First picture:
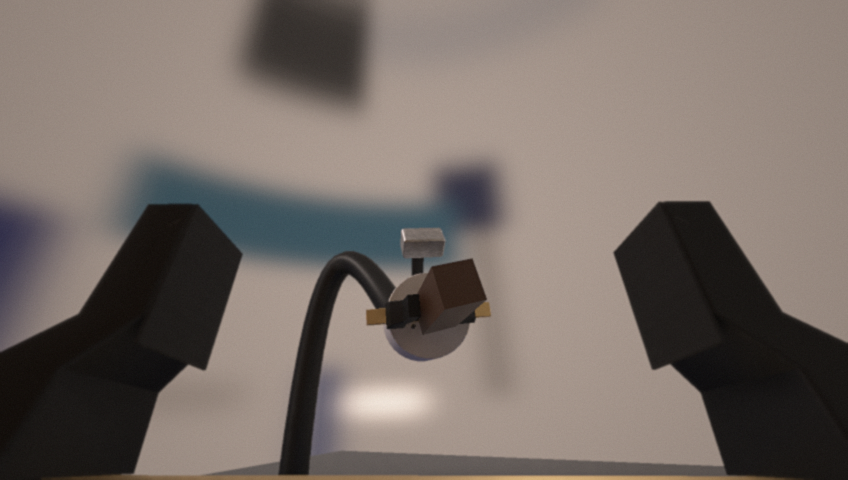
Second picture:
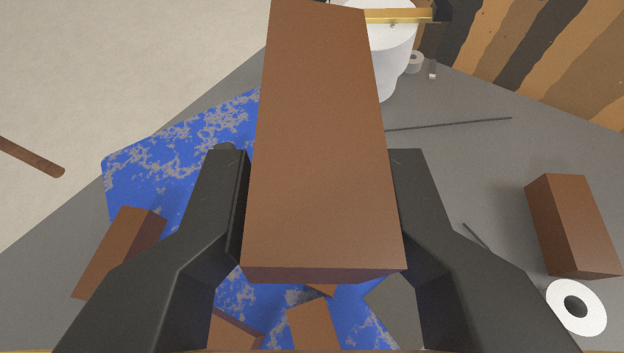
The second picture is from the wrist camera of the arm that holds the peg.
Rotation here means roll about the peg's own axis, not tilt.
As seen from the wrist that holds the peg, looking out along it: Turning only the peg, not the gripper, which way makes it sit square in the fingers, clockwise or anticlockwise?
anticlockwise
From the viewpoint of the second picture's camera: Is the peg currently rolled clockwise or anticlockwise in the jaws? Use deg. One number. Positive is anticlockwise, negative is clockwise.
-10
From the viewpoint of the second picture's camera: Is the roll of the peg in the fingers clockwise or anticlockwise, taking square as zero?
clockwise
